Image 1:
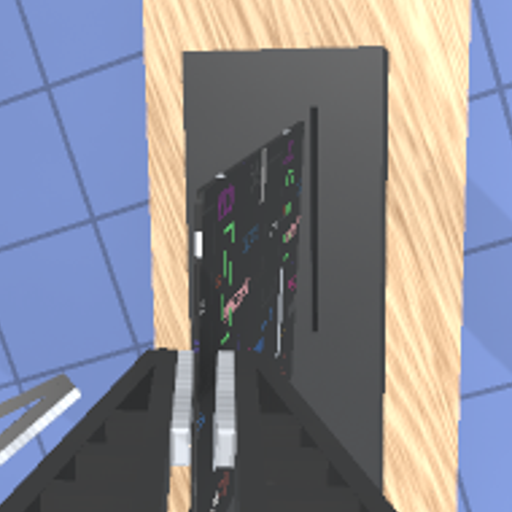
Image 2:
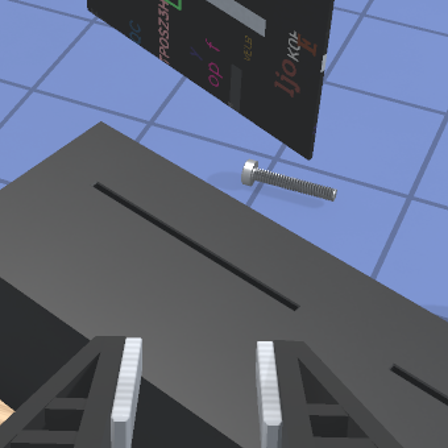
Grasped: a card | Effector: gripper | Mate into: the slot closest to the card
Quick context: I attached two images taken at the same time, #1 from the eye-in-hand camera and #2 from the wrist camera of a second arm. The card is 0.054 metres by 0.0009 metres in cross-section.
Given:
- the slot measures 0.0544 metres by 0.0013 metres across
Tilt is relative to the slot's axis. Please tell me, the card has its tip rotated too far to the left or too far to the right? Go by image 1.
Too far to the right.

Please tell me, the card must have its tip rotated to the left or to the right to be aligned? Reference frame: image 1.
To the left.

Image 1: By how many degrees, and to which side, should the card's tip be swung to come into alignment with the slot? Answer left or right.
3 degrees, left

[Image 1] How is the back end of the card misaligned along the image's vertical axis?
Tilted down

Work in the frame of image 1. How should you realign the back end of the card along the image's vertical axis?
Tilt it up

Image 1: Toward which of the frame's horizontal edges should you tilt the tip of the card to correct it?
Toward the bottom edge

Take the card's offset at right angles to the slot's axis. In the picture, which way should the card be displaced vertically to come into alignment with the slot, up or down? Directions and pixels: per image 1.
Up

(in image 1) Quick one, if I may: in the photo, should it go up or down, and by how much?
Up, 1.3 mm

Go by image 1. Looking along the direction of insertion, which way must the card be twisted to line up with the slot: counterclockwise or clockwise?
counterclockwise

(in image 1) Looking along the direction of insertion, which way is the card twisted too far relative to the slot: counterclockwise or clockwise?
clockwise
